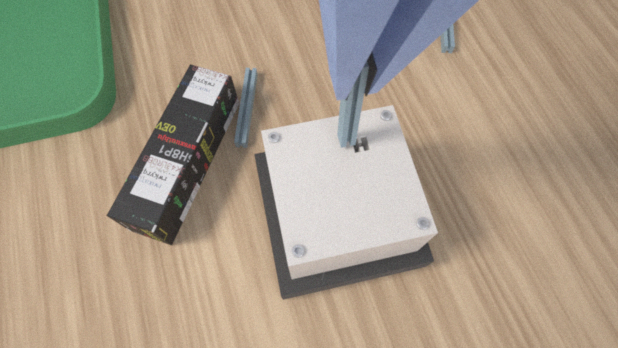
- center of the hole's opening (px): (360, 144)
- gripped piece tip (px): (346, 140)
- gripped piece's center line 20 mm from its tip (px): (349, 117)
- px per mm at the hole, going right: 2.0
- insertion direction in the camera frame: [0.00, 0.39, 0.92]
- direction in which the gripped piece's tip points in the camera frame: [0.02, 0.42, 0.91]
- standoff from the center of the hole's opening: 3 mm
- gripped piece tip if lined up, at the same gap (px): (361, 141)
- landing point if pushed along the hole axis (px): (345, 142)
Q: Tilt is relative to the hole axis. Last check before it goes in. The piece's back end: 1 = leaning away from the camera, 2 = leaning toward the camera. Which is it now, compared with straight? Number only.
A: 1
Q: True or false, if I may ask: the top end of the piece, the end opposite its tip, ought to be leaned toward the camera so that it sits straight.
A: True
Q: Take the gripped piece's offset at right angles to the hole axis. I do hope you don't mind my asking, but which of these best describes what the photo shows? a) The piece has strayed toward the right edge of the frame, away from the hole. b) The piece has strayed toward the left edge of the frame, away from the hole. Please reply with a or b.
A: b
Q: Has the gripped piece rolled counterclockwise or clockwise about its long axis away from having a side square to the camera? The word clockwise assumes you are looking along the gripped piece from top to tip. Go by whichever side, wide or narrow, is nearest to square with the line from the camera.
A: counterclockwise
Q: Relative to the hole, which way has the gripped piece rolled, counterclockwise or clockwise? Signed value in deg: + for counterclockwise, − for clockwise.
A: 0
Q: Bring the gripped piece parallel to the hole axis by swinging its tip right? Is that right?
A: no
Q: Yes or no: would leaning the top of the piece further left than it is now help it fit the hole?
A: no
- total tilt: 3 degrees
